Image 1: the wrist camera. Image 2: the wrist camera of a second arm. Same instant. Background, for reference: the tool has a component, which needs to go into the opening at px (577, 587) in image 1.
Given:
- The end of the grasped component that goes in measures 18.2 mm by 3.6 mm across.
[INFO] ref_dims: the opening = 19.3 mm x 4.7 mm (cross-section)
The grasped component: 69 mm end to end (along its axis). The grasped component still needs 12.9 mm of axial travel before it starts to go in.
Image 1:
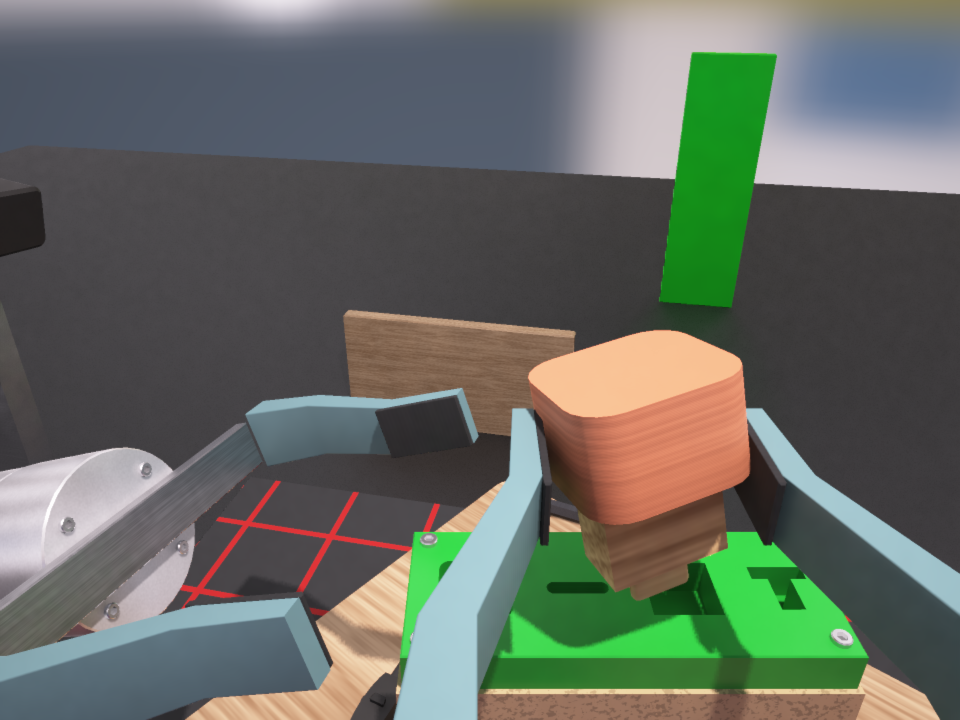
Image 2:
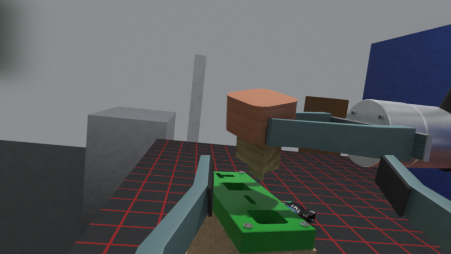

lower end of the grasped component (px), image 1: (660, 587)
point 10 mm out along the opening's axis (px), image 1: (579, 563)
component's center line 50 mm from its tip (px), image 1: (638, 434)
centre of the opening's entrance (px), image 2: (249, 199)
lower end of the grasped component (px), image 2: (256, 175)
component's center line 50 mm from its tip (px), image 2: (259, 119)
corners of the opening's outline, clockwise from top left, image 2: (242, 195), (248, 195), (257, 204), (251, 204)
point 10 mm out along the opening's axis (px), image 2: (251, 187)
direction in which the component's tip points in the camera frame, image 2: [-0.03, 0.94, 0.34]
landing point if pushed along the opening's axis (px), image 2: (254, 190)
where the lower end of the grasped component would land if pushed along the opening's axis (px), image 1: (655, 619)
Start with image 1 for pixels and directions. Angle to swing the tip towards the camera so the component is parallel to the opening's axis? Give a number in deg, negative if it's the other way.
-5
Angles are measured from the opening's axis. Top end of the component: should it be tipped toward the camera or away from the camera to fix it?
toward
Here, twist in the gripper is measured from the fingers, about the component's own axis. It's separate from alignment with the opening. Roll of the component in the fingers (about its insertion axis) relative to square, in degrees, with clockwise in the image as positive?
-17°
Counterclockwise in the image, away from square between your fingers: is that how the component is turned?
Yes
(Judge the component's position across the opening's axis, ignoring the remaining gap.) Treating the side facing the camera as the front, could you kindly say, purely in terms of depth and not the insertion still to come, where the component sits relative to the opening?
In front of it
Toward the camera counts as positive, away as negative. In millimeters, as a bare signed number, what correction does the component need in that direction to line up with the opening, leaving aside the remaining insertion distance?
-6.3
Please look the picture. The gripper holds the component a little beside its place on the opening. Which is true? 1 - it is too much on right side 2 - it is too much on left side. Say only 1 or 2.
1
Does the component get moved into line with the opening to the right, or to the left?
left
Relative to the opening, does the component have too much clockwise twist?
No.
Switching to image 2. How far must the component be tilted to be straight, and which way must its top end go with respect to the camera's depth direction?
14 degrees, top end away from the camera
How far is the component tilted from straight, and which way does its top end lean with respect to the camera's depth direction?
14 degrees, top end toward the camera
